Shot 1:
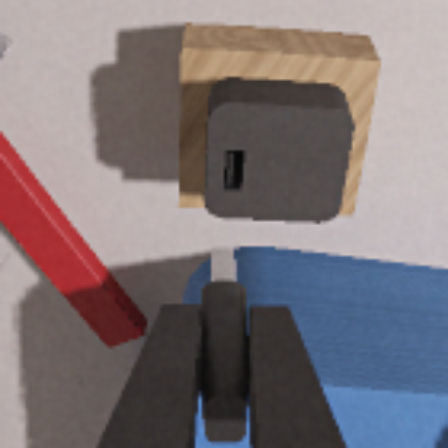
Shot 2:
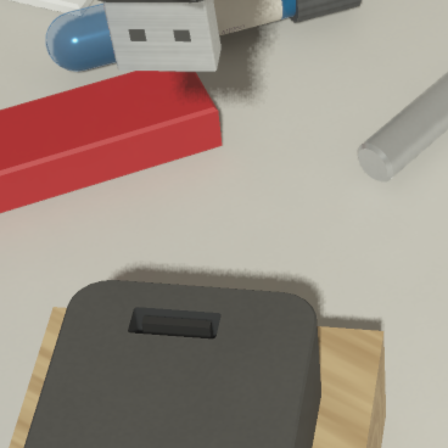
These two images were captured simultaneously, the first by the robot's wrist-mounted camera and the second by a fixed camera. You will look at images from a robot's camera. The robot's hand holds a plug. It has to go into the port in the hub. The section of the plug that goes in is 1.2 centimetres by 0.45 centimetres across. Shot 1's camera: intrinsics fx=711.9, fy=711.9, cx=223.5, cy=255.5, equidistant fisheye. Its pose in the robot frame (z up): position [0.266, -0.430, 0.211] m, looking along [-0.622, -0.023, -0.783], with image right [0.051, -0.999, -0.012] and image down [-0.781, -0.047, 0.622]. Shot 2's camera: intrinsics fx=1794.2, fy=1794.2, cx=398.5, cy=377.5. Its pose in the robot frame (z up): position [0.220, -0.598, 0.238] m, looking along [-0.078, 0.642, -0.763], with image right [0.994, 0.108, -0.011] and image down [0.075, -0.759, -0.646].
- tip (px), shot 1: (222, 268)
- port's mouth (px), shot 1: (234, 170)
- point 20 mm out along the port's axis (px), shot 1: (234, 215)
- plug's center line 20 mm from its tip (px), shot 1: (224, 340)
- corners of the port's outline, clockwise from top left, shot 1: (225, 149), (244, 150), (241, 191), (223, 190)
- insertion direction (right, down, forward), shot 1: [0.01, -0.62, 0.78]
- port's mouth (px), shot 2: (174, 322)
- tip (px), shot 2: (169, 59)
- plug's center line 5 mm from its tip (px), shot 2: (163, 27)
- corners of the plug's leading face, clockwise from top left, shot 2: (123, 46), (221, 47), (216, 72), (117, 71)
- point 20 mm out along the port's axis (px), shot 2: (158, 219)
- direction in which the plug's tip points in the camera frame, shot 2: [0.05, 0.62, 0.78]
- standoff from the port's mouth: 44.7 mm
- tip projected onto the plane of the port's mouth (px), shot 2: (204, 311)
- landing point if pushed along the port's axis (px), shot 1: (224, 157)
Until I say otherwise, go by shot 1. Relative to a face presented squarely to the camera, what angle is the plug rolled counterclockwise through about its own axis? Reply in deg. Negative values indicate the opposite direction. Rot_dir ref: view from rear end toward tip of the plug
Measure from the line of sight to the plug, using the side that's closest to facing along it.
-2
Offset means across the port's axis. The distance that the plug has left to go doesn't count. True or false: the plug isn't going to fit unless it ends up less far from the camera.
False
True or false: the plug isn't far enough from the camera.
True
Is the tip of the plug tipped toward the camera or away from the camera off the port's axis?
toward
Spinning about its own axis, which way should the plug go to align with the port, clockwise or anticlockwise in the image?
It should go clockwise.
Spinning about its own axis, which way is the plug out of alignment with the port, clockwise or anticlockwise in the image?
It's out anticlockwise.
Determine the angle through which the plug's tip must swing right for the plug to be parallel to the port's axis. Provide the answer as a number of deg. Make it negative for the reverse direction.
2
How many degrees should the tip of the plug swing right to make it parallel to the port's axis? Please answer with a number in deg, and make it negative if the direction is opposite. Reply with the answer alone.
2
